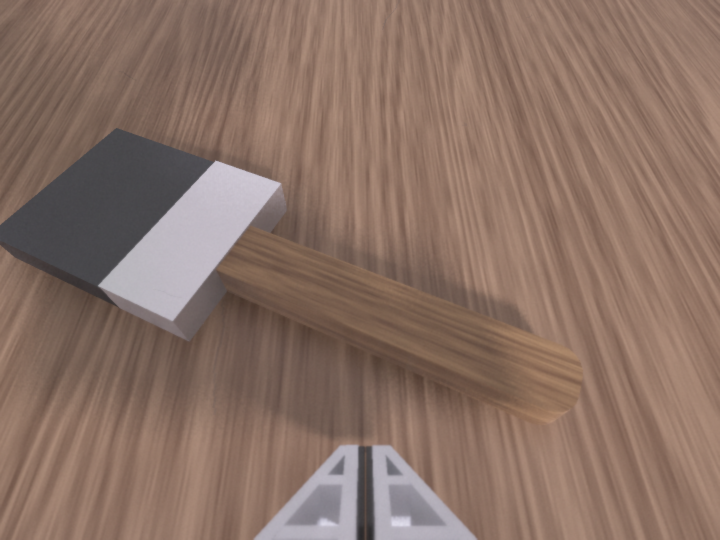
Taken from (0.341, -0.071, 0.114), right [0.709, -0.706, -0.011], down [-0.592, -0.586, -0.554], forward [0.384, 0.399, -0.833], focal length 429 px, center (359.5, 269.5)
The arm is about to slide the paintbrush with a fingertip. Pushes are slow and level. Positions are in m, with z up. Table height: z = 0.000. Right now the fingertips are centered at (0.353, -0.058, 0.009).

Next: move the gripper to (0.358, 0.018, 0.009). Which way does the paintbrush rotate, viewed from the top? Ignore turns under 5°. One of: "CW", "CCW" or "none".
none

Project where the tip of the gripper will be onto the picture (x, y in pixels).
(198, 256)

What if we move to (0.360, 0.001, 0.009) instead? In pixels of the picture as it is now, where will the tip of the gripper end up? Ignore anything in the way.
(233, 285)

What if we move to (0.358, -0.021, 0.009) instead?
(277, 340)
